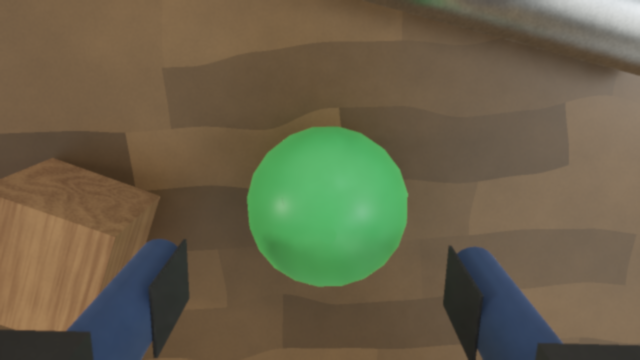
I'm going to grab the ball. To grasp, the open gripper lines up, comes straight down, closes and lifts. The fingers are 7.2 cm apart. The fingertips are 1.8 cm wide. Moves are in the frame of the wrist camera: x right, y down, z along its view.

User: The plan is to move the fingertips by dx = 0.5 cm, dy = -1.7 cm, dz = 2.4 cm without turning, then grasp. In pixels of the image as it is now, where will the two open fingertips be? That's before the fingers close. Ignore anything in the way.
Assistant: (223, 205) and (442, 210)

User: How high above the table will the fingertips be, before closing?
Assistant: 3.0 cm

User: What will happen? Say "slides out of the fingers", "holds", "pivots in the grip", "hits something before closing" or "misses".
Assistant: holds
